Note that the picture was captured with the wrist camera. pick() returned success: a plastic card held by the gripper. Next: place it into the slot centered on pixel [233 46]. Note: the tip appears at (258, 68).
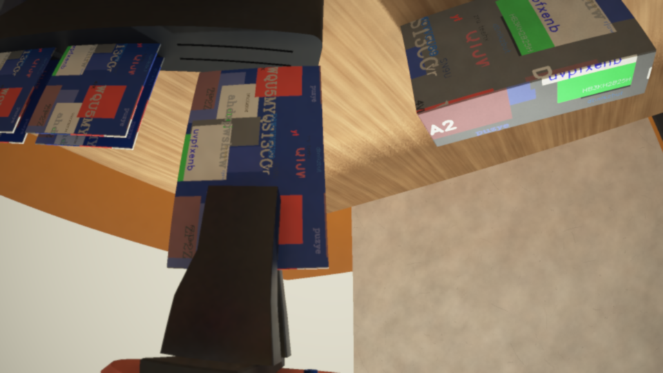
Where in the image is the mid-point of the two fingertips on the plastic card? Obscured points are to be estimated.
(248, 199)
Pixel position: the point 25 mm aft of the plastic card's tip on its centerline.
(253, 113)
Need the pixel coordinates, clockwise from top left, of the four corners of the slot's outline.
(178, 43), (291, 50), (290, 52), (179, 45)
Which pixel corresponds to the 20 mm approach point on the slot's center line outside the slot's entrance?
(225, 78)
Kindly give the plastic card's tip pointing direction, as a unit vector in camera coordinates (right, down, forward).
[-0.04, -0.90, 0.43]
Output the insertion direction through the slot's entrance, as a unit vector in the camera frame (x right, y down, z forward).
[0.00, -0.91, 0.42]
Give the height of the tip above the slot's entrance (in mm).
11.4
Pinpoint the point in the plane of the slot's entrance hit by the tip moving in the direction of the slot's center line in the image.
(261, 50)
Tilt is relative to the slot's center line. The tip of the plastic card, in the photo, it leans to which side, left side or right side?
left
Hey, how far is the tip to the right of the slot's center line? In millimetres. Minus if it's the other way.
13.1
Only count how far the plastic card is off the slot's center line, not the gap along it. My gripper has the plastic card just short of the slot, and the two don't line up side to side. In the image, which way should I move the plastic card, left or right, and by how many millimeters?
Left, 13.1 mm
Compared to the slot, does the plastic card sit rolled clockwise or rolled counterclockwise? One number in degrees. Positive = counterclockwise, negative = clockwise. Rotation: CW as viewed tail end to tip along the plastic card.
9
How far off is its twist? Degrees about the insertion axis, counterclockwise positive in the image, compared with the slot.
+9
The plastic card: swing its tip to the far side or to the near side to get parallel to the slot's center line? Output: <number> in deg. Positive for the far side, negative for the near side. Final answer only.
-1
